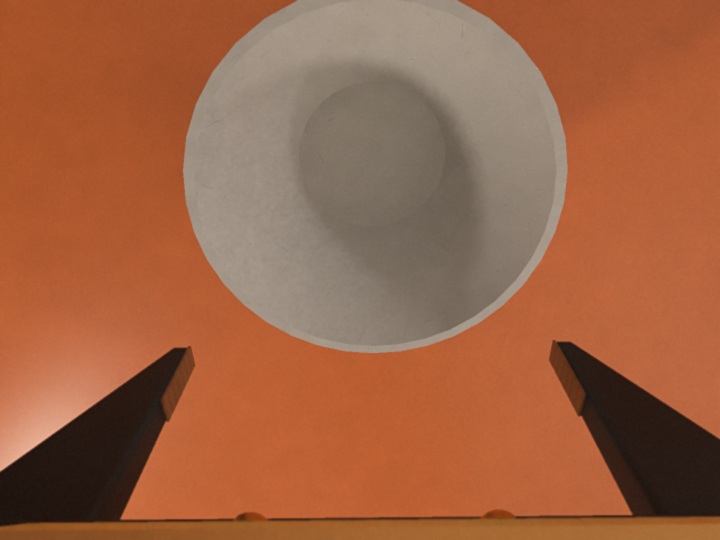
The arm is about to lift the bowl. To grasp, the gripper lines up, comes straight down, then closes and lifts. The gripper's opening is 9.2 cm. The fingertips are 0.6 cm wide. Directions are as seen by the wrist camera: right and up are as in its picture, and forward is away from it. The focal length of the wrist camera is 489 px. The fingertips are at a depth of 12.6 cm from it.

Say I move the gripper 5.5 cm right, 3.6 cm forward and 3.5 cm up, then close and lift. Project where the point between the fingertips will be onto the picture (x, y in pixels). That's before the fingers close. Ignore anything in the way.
(534, 229)

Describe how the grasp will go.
The fingers miss it, and close on air.

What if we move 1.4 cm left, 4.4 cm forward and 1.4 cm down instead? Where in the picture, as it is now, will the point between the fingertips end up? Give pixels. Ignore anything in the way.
(326, 370)

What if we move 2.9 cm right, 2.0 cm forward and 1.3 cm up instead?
(466, 296)
